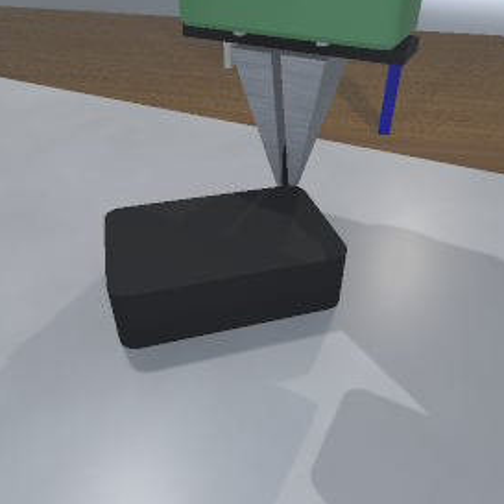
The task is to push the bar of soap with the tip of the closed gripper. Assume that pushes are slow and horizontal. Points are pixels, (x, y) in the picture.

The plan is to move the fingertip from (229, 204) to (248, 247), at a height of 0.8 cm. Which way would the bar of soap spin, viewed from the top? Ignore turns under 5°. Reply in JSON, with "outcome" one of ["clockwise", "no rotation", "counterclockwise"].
{"outcome": "clockwise"}

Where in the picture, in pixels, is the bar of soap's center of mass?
(221, 256)

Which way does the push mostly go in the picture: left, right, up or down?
down
